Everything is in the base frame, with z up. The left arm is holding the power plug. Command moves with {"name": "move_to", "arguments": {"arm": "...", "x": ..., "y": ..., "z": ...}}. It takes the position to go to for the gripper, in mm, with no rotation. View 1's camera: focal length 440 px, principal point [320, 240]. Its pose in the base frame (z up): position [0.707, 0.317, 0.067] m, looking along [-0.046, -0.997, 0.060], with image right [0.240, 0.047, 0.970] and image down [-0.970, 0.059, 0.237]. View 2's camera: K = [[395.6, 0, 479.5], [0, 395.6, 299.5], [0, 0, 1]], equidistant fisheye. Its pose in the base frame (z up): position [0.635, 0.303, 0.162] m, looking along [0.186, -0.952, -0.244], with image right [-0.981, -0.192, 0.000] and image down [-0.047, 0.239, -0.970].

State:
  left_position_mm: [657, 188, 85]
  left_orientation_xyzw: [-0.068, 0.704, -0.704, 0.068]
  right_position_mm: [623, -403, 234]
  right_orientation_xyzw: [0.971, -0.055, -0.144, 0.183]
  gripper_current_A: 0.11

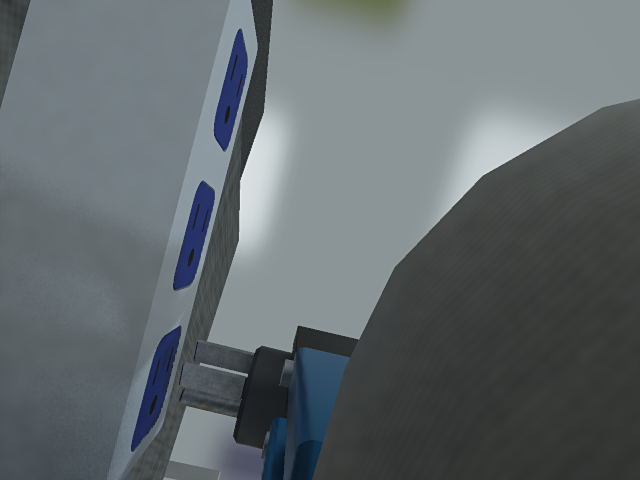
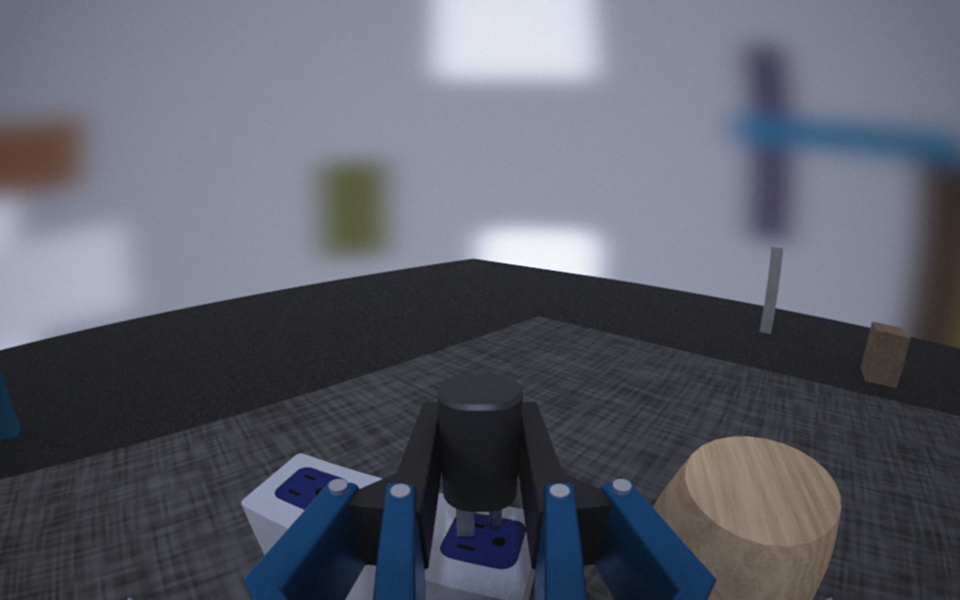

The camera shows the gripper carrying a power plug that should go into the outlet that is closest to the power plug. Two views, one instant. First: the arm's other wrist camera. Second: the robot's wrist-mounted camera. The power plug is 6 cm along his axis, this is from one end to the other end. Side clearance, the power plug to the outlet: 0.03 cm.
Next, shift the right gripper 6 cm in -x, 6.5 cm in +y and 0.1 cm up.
{"name": "move_to", "arguments": {"arm": "right", "x": 563, "y": -338, "z": 235}}
